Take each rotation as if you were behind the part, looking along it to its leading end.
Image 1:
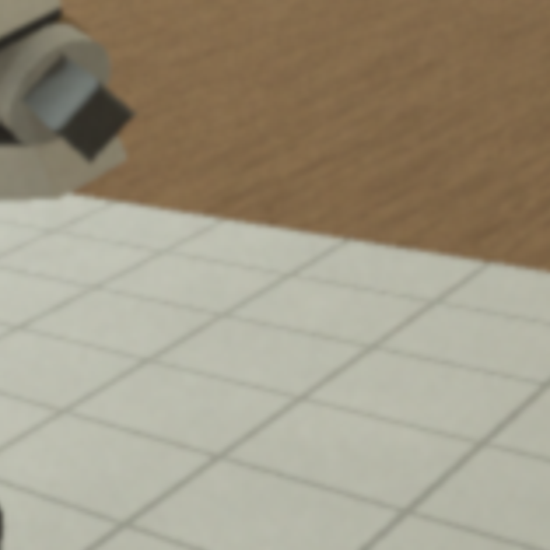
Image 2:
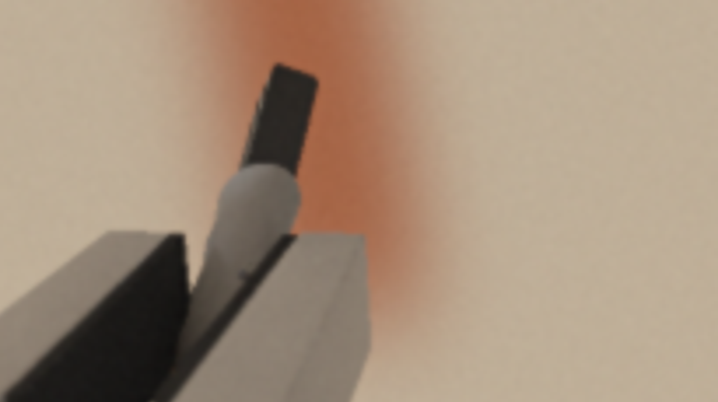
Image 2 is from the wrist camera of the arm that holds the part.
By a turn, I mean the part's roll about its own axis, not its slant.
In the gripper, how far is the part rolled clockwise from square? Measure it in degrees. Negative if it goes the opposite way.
27
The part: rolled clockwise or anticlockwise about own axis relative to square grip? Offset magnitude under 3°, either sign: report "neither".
Clockwise
